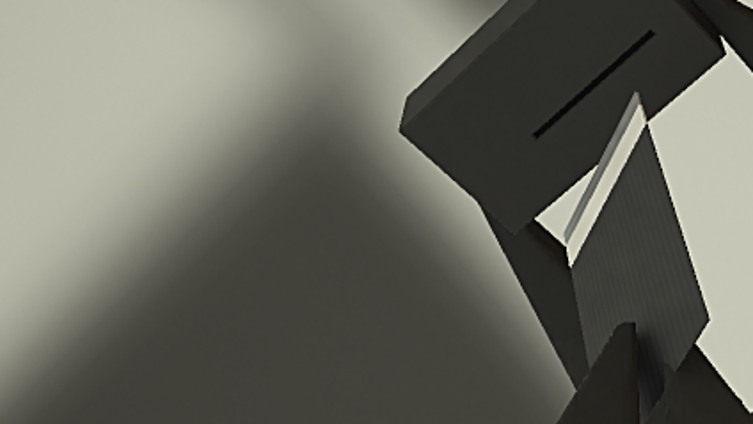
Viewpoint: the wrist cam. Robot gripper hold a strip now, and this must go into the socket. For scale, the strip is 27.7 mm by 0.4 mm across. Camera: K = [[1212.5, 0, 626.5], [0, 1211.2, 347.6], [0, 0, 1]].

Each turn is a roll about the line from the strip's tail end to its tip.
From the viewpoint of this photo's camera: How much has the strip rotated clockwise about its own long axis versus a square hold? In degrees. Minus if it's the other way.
29
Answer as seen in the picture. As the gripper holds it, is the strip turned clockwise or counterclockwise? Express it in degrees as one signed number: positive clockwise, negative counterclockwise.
29
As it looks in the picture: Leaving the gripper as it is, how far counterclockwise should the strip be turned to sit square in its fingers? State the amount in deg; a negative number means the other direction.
29
